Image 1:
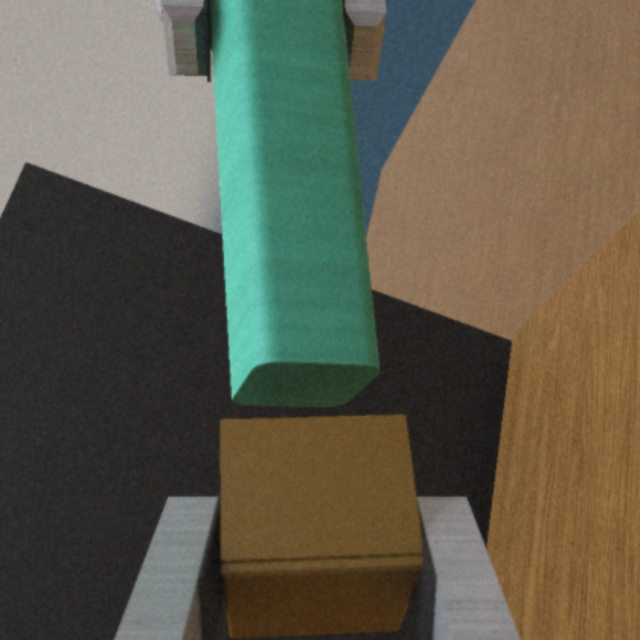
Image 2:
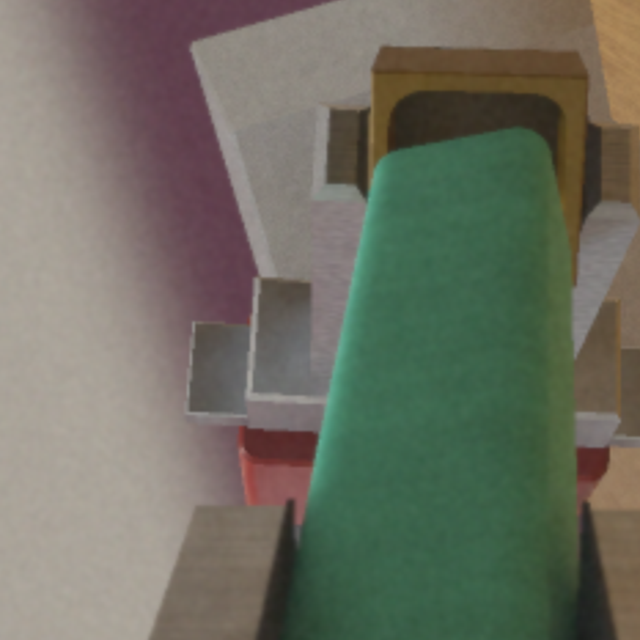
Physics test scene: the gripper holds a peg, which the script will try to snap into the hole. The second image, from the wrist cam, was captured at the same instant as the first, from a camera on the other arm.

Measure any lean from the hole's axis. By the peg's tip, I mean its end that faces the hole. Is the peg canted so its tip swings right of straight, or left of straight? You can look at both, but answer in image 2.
Right
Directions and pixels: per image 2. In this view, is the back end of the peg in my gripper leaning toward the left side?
Yes
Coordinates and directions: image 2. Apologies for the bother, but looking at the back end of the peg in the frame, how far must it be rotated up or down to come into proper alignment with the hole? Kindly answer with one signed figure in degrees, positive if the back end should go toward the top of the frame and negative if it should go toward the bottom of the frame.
+14.6°
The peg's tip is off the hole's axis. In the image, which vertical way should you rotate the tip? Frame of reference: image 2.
Down
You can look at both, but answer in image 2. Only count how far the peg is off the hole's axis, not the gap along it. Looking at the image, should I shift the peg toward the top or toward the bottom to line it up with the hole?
Shift it toward the top of the image.
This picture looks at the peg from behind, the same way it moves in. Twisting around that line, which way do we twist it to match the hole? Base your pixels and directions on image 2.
Clockwise.
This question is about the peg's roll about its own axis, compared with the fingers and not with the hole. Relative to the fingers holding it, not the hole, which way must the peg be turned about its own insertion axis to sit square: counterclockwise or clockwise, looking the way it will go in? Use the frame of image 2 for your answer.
Clockwise
